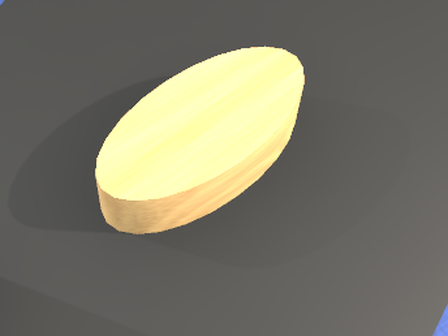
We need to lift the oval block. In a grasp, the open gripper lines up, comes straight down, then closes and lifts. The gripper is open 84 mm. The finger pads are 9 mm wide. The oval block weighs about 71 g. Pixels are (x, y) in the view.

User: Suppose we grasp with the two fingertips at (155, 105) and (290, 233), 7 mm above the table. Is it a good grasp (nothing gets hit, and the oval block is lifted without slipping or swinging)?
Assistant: Yes
